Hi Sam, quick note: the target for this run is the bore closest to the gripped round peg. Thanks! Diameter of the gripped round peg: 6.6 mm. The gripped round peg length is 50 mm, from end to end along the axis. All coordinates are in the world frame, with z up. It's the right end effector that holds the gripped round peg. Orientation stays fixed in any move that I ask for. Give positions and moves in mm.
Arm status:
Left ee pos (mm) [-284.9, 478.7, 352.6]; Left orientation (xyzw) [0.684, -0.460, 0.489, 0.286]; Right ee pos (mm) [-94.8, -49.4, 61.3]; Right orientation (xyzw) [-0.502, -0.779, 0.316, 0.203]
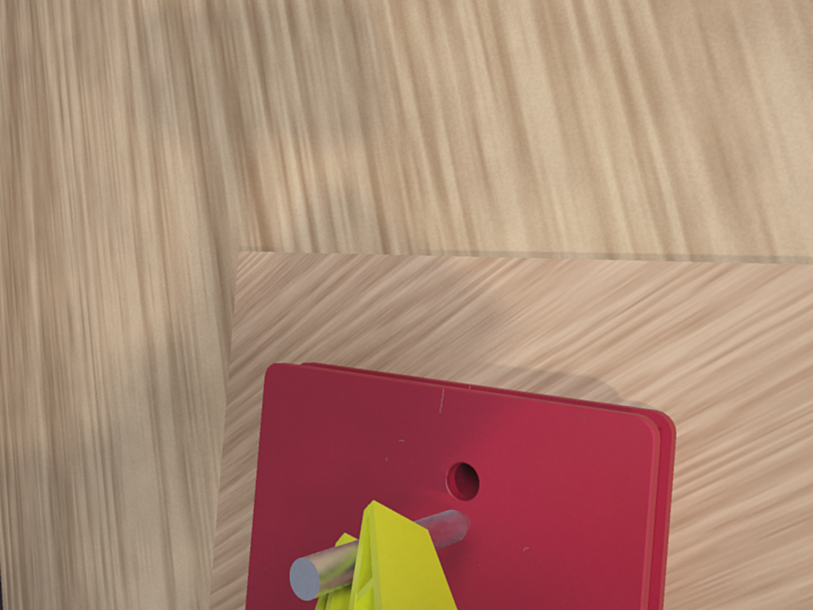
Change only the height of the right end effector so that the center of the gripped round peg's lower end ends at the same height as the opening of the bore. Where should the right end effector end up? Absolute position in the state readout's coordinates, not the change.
[-94.8, -49.4, 49.6]
